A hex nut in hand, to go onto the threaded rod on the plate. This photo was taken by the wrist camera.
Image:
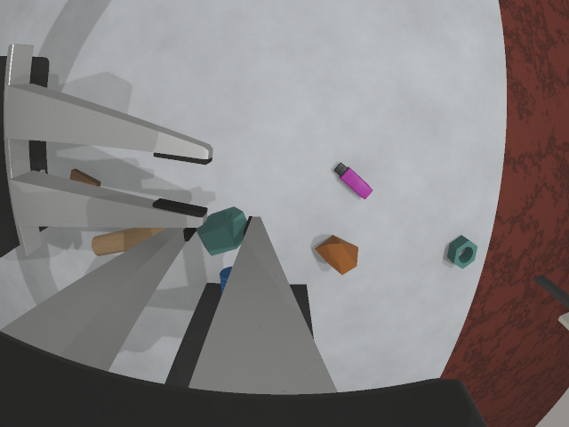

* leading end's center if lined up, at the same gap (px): (230, 246)
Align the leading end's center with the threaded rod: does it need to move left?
no
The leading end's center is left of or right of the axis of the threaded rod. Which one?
left
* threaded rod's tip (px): (233, 272)
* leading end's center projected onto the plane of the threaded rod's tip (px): (230, 265)
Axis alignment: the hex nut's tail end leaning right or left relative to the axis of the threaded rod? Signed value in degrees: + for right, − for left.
-19.1
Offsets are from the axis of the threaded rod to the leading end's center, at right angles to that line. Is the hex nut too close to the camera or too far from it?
Too far
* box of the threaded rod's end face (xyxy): [220, 266, 246, 279]
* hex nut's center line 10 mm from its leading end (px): (220, 225)
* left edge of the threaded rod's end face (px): (220, 273)
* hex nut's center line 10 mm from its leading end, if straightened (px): (226, 223)
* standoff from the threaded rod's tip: 16.1 mm
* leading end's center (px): (227, 240)
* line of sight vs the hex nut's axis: 66.3 degrees
